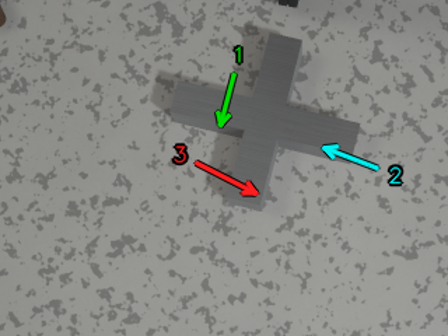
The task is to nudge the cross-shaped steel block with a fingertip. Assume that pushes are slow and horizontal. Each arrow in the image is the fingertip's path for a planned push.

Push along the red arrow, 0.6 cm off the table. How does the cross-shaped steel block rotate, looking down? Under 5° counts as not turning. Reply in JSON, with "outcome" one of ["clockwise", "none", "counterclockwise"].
{"outcome": "counterclockwise"}
